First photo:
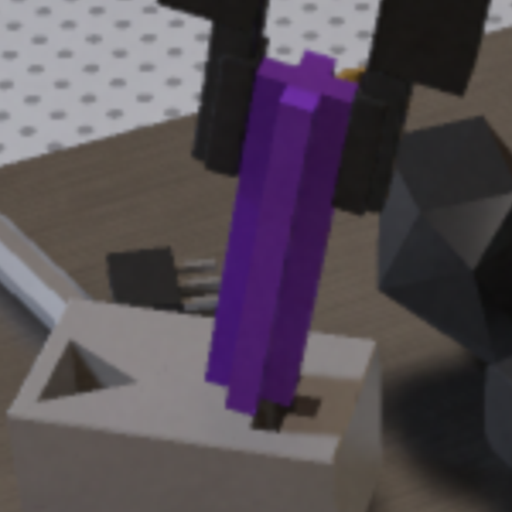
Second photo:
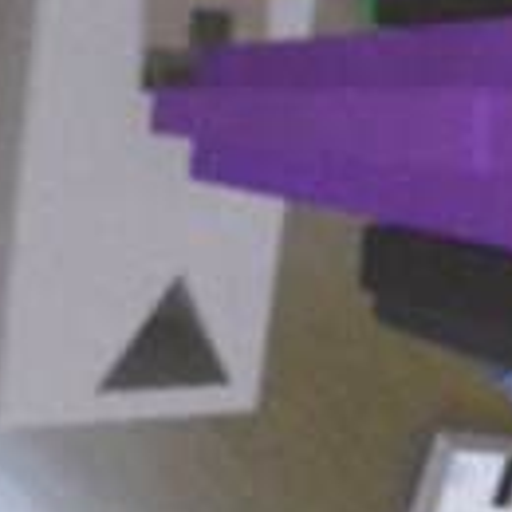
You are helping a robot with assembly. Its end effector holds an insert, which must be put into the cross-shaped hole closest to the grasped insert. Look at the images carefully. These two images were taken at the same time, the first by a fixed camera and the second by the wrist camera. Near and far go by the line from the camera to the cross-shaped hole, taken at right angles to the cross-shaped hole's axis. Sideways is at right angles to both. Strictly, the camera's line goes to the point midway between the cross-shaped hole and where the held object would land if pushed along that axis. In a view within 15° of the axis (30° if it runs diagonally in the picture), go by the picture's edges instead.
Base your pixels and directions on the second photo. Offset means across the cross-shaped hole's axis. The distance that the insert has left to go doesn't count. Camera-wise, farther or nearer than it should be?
Farther
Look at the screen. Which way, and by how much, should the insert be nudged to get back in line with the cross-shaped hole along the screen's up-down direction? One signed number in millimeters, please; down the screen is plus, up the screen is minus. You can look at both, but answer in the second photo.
-4.8 mm
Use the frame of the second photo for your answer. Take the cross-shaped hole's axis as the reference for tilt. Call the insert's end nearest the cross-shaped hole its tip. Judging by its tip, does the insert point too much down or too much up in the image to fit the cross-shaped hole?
down
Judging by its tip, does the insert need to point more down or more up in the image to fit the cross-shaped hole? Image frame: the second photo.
up
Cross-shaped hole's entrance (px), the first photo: (275, 402)
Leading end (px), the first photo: (251, 384)
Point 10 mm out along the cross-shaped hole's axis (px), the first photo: (273, 368)
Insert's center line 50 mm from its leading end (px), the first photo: (283, 215)
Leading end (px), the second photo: (213, 114)
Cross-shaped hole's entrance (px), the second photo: (205, 74)
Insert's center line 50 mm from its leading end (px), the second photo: (370, 123)
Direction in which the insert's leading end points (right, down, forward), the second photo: [-0.44, -0.02, 0.90]
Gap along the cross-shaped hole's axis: 4.6 mm
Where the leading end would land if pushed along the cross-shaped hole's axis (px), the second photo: (203, 108)
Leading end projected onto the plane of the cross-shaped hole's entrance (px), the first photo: (252, 399)
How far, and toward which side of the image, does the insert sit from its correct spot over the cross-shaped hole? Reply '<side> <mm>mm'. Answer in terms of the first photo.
left 5.3mm
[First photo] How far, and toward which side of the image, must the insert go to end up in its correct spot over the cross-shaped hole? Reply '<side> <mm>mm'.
right 5.3mm
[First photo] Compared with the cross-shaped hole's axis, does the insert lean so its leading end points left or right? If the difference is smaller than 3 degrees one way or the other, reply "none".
Left
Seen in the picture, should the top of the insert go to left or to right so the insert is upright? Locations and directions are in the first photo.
left
